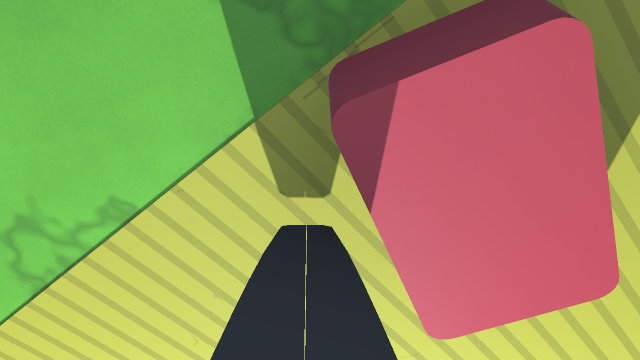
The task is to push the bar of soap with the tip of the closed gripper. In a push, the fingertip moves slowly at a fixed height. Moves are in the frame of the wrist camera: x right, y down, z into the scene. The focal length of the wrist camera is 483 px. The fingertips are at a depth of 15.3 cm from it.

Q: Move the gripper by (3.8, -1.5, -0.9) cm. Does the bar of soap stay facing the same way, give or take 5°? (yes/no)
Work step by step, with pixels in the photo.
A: The push goes from (306, 229) to (433, 183).
In the photo, it goes mostly right.
The center of mass is at (477, 185). Projected to the push's height, it's at (470, 171).
The push's line passes through the center of mass.
Pushing right, through the center of mass, slides it with almost no turn.
Answer: yes
